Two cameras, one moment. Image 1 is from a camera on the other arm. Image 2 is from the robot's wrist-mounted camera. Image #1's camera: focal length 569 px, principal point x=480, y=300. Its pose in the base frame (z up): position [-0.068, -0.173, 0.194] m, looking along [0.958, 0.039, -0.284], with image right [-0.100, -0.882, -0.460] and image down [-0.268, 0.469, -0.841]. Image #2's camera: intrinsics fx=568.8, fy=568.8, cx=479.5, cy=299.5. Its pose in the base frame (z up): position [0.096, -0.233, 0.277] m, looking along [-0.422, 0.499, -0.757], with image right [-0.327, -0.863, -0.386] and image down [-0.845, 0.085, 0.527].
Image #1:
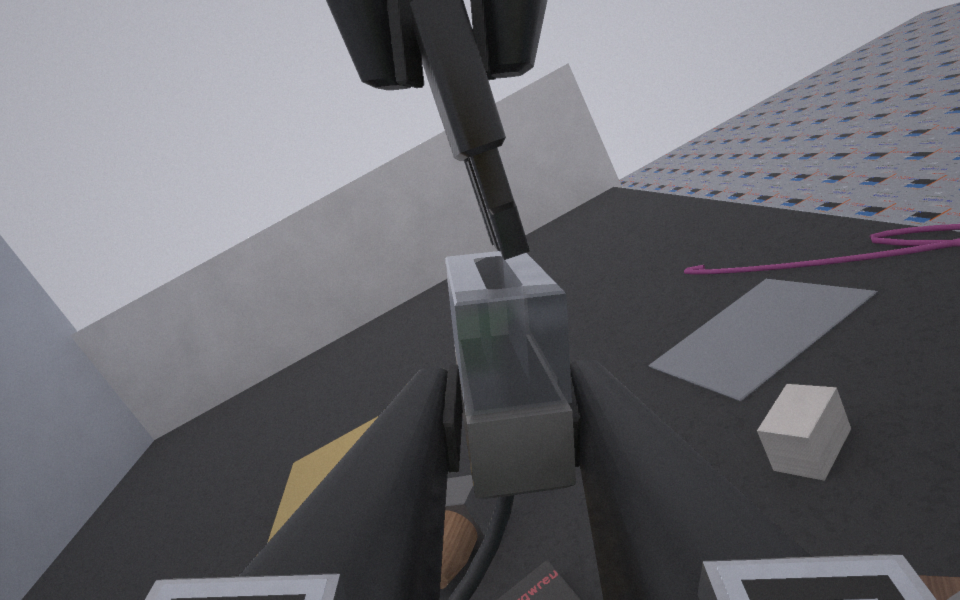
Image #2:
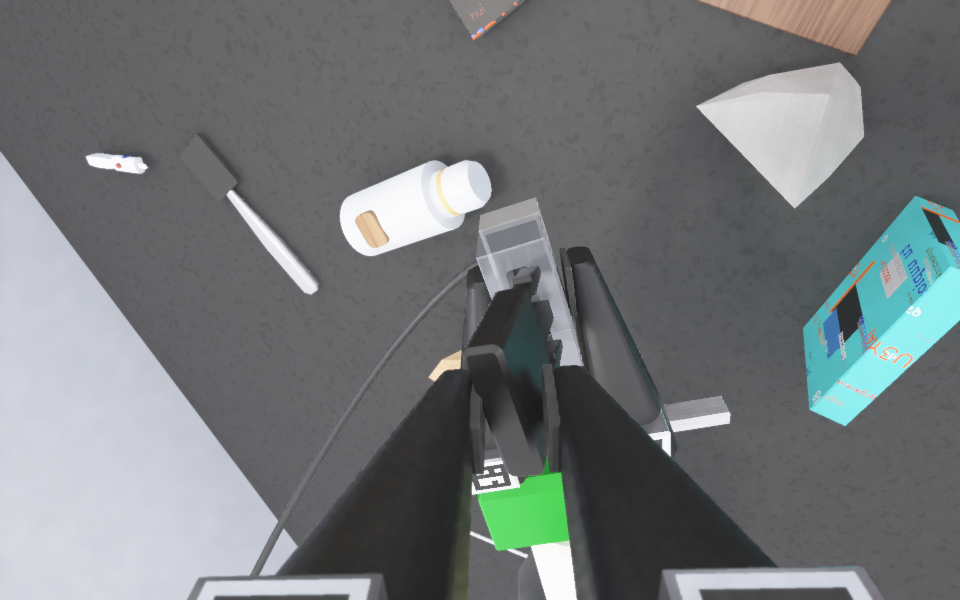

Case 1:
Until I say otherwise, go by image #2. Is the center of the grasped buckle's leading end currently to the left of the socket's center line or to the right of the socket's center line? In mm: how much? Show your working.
Tip at x=542, y=309, socket at x=532, y=315
Gap along the axis ≈ 3.5 mm
Pushed straight in, it lands at x=541, y=302
Its miss has a component of 10.6 px to the right
Scale that way ≈ 4.11 px/mm
Offset = 10.6 / 4.11 = 2.6 mm
Answer: 2.6 mm right
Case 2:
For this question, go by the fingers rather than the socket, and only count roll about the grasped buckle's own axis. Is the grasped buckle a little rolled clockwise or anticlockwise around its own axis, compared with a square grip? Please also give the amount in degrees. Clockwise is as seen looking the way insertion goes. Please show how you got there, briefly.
Across its tip, its midline runs from x=533, y=310 to x=551, y=307
Square in the fingers, that would run from x=533, y=308 to x=551, y=309
So it's rolled about 15° anticlockwise
Answer: 15° anticlockwise
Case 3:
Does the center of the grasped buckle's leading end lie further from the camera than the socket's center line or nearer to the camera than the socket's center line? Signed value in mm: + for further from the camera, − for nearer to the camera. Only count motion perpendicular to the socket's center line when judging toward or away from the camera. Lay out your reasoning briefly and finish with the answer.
Image #2: tip at x=542, y=309, socket at x=532, y=315
Image #1: tip at x=508, y=247, socket at x=495, y=270
Let g be the gap along the axis, d the offset away from image #2's camera, and s the offset to the right in image #2
s ≈ 2.6 mm
In image #2 it looks -1.1 mm out along the axis: 0.47 g + 0.88 d - 0.02 s = -1.1
In image #1 it looks 4.0 mm out along the axis: 0.98 g - 0.22 d - 0.02 s = 4.0
Solving: g = 3.5 mm, d = -3.0 mm
Answer: -3.0
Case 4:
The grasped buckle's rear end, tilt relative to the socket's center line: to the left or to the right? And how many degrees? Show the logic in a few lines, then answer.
Tip at x=542, y=309
30 mm back along its center line: x=516, y=382
If it were straight, that would be at x=553, y=382
The difference has a component of 36.6 px to the left
At about 5.24 px/mm, that's 36.6 / 5.24 = 7.0 mm
Its rear end leans asin(7.0 / 30) = 13° that way, so its tip points to the right
Answer: 13° left
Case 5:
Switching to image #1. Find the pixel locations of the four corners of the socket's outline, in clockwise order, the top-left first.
x=472, y=258, x=501, y=255, x=524, y=286, x=487, y=290
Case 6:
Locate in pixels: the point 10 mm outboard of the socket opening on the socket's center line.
x=490, y=214
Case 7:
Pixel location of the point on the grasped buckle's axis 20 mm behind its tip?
x=473, y=138
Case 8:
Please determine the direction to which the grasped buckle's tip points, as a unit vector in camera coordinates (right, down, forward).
[0.32, 0.92, 0.23]
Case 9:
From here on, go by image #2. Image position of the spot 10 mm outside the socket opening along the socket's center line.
x=534, y=335
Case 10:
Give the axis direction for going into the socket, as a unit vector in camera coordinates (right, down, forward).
[0.03, -0.45, 0.89]
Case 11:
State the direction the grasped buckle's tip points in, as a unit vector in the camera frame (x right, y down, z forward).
[0.26, -0.45, 0.85]
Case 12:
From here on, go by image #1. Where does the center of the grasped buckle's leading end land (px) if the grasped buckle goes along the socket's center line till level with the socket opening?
x=510, y=266
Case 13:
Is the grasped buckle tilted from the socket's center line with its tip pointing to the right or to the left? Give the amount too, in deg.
13° right
